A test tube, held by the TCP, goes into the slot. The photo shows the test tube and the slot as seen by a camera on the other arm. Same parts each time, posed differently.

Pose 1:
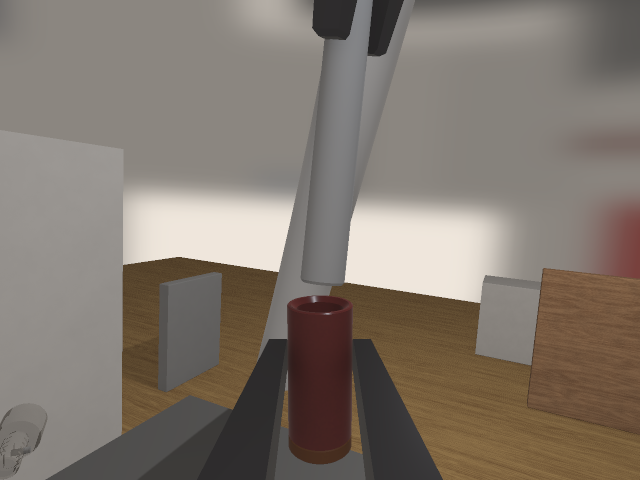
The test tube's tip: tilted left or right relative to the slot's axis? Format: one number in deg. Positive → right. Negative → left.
-6
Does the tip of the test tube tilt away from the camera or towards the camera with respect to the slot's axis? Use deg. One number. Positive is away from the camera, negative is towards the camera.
-7
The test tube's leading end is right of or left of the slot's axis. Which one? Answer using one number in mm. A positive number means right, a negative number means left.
0.7
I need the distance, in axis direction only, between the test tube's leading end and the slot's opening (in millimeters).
6.4

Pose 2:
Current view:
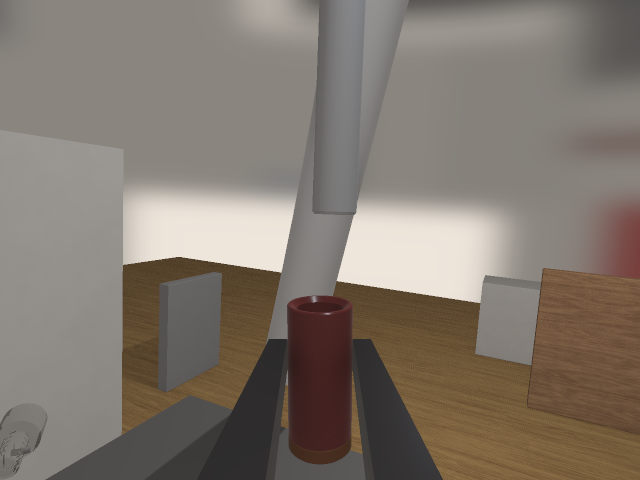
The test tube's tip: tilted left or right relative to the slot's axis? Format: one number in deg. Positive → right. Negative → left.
-2
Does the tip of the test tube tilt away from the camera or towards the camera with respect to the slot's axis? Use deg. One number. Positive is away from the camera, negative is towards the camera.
-2
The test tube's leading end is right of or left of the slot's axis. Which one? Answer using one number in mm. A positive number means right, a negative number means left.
4.7
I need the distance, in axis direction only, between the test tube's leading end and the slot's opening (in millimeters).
29.3

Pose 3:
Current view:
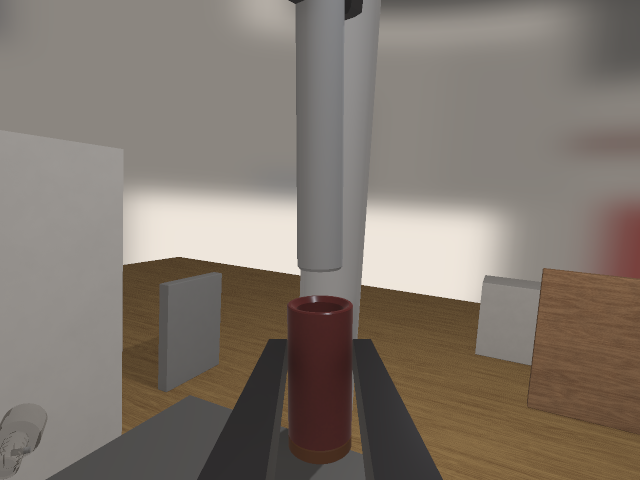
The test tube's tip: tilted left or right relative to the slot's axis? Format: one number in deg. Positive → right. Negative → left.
0
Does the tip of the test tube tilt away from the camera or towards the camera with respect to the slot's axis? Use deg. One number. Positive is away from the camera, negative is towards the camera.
0
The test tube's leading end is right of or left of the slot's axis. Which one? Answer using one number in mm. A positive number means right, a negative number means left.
0.0
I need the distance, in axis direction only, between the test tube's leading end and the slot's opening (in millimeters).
11.9

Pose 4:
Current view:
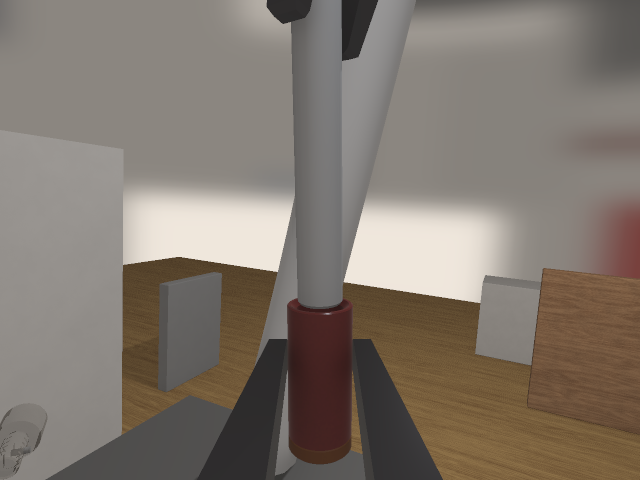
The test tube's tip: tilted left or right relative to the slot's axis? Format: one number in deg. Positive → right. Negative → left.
1
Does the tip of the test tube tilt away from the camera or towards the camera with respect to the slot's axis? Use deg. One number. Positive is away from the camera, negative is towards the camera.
3
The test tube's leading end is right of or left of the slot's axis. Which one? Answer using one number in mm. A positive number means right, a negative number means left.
0.1
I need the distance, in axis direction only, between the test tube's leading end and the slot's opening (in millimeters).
0.5

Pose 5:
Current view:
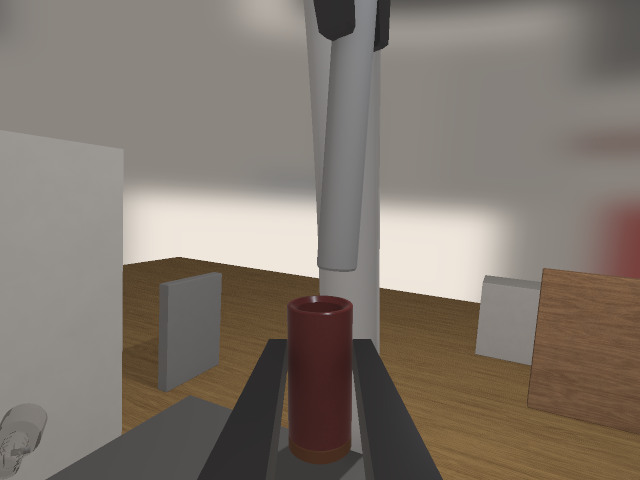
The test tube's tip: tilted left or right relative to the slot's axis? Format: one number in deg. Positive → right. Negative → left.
-4
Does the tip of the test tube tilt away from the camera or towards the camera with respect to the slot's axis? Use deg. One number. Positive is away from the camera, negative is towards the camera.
-2
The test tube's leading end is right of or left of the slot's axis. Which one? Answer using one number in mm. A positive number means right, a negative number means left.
5.8
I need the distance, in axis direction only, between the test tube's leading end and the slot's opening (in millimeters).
8.7

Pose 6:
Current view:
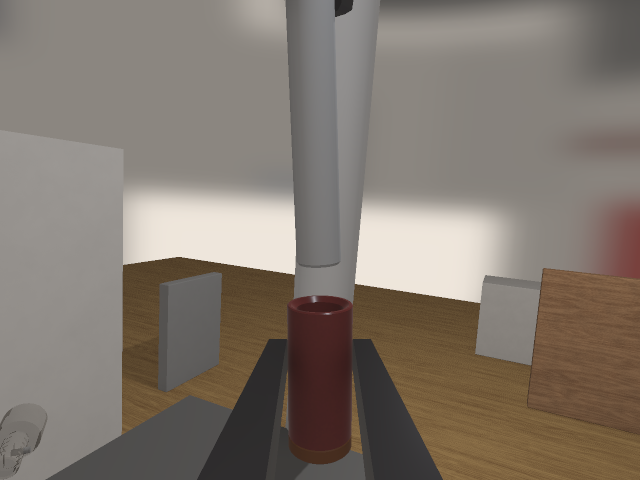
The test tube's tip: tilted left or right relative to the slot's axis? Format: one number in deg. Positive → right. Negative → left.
2
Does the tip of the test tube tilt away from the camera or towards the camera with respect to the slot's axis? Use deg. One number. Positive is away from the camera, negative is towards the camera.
2
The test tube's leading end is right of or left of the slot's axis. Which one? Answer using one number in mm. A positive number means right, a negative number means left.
-0.4
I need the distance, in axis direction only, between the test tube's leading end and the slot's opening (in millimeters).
13.0

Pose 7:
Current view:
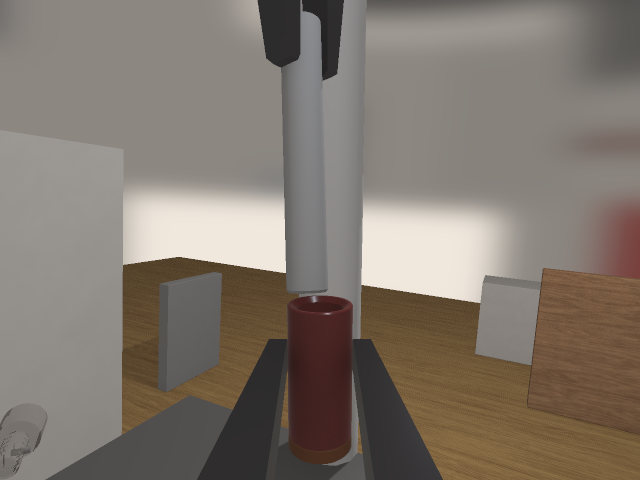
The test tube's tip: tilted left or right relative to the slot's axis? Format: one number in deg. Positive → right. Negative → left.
1
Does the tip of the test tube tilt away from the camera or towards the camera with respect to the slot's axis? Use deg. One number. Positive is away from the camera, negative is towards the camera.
-9
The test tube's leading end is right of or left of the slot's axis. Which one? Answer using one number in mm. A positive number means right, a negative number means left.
-4.3
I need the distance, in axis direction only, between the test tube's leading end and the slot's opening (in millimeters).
1.5

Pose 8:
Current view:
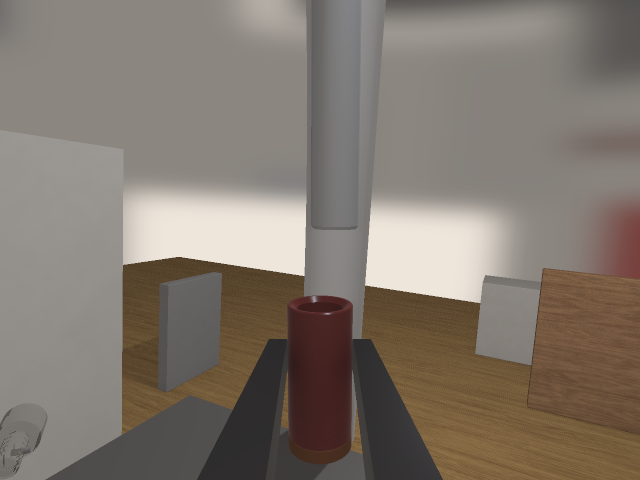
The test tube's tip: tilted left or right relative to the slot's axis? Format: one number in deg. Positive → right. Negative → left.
0
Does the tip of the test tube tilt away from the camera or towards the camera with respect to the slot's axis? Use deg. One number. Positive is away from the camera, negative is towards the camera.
-1
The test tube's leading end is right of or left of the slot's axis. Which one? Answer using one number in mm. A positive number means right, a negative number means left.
4.7
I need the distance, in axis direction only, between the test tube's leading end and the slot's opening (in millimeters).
25.4
